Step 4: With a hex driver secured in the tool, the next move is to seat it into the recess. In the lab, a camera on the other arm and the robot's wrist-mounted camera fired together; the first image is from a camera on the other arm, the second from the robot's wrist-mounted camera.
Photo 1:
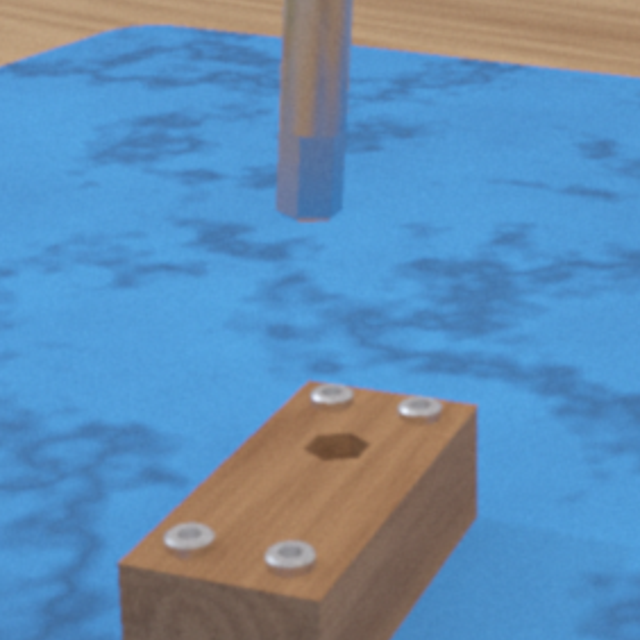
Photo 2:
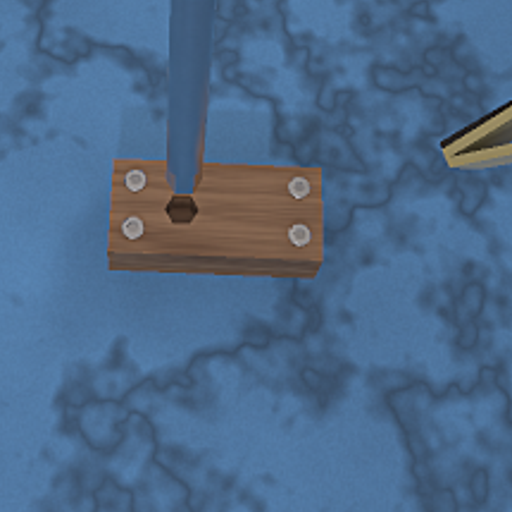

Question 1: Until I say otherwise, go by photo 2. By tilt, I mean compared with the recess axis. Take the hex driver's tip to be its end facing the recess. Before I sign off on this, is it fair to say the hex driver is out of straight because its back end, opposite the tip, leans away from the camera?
Yes
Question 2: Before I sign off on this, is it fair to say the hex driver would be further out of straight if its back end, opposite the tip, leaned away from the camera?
Yes
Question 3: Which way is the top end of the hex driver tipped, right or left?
It's tipped left.
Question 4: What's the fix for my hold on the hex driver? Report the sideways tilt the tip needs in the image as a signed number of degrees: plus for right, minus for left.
-1.6°
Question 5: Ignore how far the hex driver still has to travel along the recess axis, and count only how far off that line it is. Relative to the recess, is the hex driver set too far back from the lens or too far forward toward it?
Too far forward toward the lens, 3.1 mm.
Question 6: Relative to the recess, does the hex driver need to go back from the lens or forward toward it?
Back from the lens, 3.1 mm.
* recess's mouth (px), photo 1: [336, 446]
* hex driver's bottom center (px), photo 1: [308, 213]
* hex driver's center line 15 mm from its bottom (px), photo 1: [314, 84]
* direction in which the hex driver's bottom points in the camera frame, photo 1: [-0.06, 0.96, 0.29]
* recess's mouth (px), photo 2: [181, 209]
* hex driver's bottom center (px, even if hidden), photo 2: [183, 180]
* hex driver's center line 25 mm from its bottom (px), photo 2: [186, 128]
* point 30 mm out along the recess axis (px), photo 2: [187, 163]
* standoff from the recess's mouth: 27.9 mm
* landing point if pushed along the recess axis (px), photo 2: [178, 222]
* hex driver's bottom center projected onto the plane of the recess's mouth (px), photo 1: [314, 440]
